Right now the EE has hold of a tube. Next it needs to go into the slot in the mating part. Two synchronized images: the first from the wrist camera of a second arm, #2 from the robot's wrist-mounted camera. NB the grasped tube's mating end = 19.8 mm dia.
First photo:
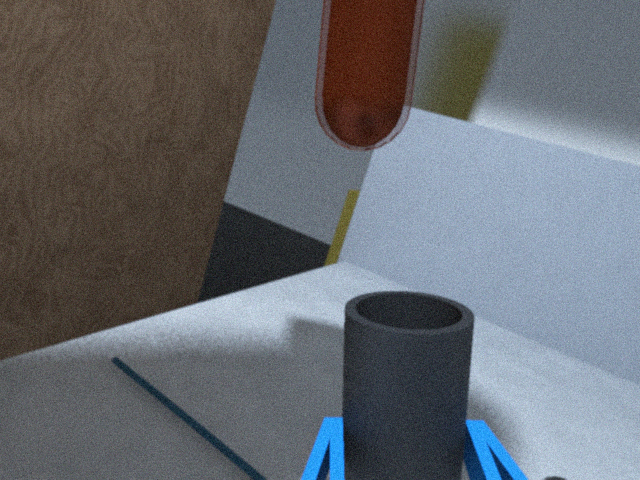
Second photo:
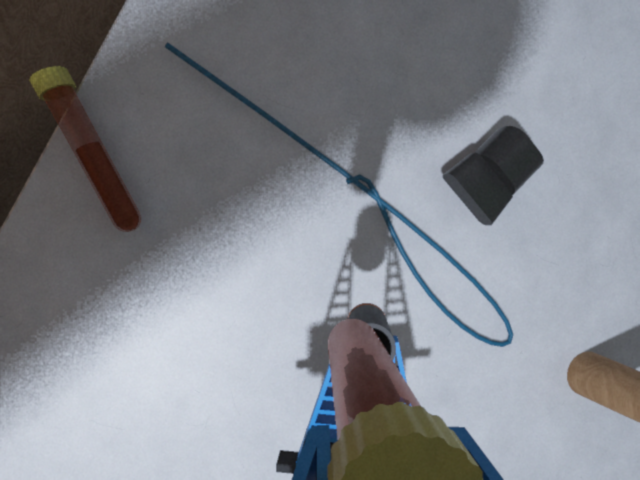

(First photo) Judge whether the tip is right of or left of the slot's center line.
left
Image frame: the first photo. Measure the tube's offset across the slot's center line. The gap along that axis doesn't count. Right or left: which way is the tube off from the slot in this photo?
It's off to the left.
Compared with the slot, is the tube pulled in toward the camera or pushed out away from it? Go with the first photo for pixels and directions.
Pushed out
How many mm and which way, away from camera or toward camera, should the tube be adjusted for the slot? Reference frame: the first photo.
10.3 mm toward the camera.
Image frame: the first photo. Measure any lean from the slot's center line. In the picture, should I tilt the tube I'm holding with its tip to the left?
No
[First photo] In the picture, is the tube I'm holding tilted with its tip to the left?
Yes
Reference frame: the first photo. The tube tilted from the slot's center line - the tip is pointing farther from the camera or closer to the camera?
closer
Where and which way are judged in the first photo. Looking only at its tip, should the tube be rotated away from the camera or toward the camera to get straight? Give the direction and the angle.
Away from the camera, 2°
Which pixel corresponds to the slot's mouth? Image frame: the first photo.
(407, 309)
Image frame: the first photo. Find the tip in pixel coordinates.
(357, 150)
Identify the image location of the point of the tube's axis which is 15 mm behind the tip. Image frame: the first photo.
(365, 75)
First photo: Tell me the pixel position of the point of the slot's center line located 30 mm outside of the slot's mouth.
(415, 152)
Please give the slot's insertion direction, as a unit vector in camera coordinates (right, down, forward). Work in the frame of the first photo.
[-0.01, 0.98, 0.19]
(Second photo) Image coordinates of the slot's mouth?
(370, 348)
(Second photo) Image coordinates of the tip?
(350, 338)
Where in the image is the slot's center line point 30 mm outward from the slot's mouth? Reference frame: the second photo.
(373, 367)
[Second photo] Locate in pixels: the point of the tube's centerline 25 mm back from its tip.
(356, 353)
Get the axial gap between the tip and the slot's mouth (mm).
30.5
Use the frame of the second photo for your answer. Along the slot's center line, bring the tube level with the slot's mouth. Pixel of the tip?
(351, 323)
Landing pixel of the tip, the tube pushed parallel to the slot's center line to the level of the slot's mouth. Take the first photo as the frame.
(353, 290)
